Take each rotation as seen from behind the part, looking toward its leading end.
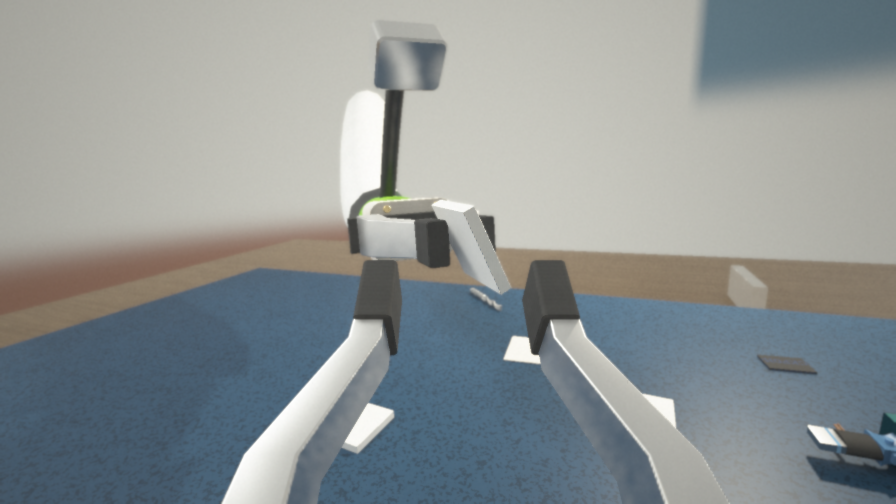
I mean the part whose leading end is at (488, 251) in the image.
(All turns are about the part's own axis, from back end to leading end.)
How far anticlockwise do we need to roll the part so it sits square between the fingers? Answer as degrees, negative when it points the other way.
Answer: 24
